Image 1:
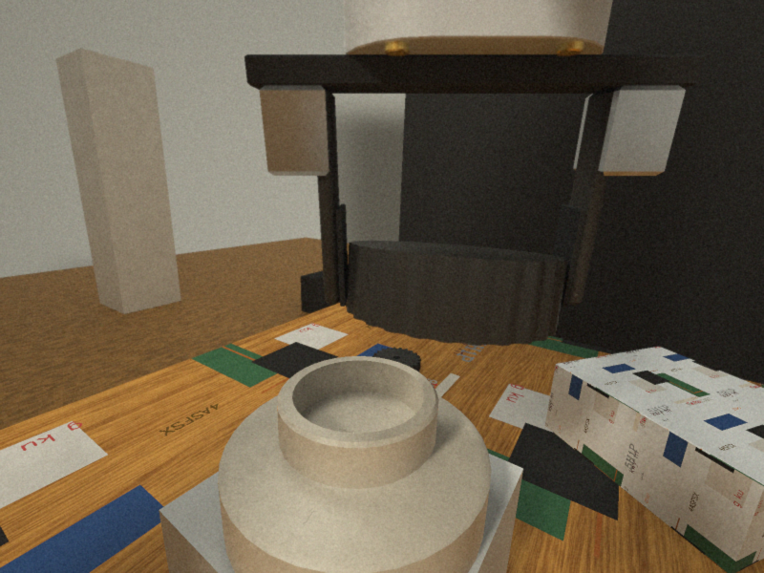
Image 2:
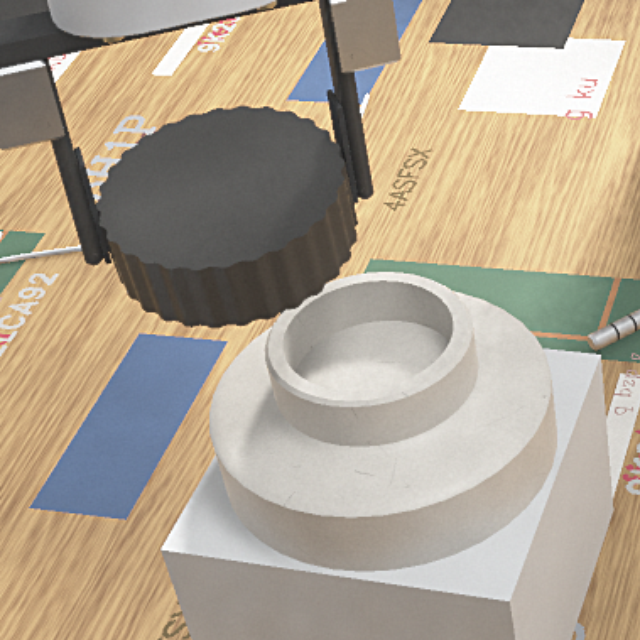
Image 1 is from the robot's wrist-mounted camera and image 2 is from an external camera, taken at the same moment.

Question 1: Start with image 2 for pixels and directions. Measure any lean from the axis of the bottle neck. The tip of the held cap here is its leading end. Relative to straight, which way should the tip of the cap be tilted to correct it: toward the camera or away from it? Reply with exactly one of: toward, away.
toward
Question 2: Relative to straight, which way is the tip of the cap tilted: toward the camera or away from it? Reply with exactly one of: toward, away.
away
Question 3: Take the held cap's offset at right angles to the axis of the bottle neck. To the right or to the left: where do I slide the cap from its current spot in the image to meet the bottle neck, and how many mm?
To the right, 26.9 mm
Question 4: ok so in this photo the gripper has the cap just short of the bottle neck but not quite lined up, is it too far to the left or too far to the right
too far to the left
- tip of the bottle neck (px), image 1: [359, 390]
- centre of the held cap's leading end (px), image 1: [446, 311]
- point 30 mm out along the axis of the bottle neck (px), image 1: [360, 308]
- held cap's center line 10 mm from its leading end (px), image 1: [449, 279]
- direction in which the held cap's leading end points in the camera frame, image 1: [-0.07, 0.98, 0.17]
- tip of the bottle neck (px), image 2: [368, 333]
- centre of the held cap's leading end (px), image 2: [237, 242]
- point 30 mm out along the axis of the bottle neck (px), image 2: [349, 240]
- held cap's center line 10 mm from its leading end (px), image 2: [229, 211]
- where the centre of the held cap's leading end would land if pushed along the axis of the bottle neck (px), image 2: [263, 342]
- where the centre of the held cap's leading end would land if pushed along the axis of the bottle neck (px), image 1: [438, 406]
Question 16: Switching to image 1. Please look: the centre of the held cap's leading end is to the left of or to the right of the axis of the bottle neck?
right
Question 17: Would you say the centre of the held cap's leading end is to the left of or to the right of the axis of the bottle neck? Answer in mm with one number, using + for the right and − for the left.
26.7
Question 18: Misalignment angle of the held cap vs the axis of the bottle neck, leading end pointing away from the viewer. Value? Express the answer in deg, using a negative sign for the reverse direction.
-6
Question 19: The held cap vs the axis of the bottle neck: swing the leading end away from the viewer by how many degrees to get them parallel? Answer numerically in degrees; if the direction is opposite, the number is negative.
6
